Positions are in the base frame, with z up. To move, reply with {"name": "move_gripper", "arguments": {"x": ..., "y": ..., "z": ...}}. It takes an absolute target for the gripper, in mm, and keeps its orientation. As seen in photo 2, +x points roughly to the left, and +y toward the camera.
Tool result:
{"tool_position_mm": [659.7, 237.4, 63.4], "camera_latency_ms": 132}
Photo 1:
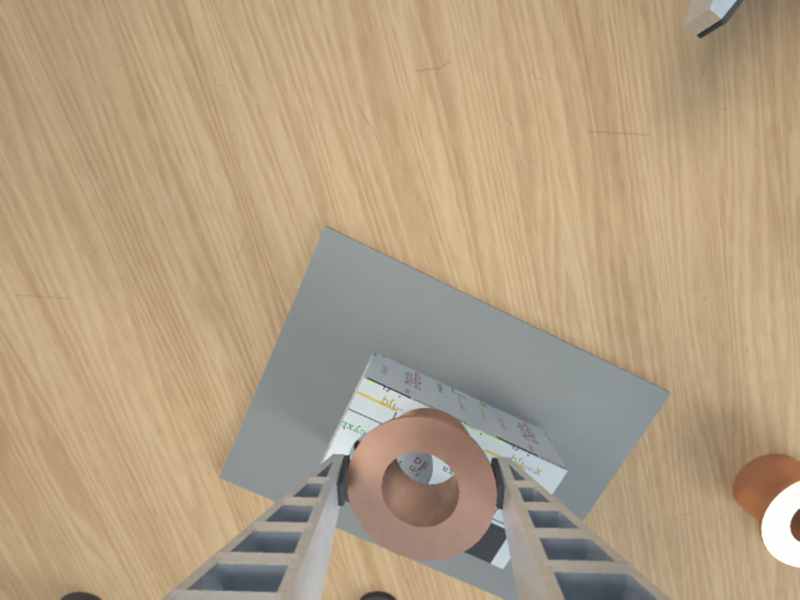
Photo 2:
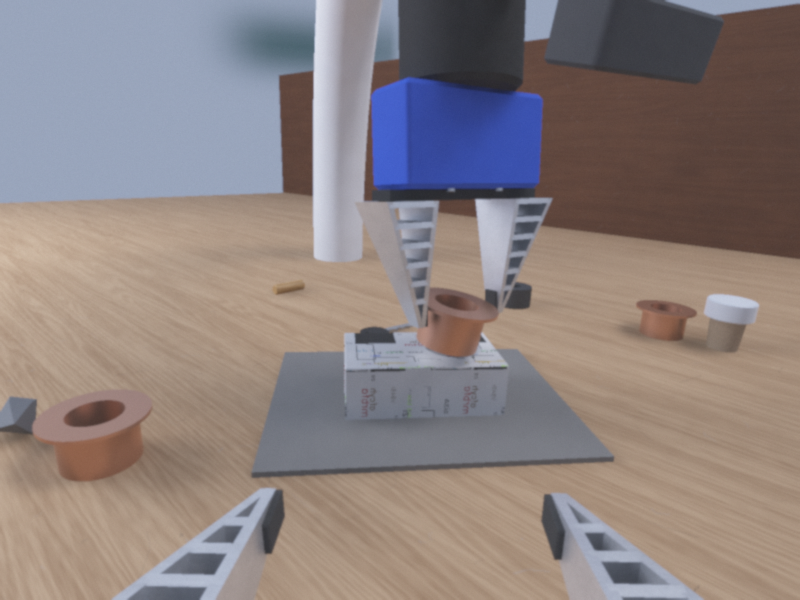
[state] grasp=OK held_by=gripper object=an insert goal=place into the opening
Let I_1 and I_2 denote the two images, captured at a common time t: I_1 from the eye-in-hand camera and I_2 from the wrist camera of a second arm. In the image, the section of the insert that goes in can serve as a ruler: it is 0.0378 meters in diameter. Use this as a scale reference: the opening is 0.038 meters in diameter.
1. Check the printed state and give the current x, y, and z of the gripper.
[659.7, 237.4, 63.4]
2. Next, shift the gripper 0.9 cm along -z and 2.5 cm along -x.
{"name": "move_gripper", "arguments": {"x": 634.7, "y": 237.4, "z": 54.4}}
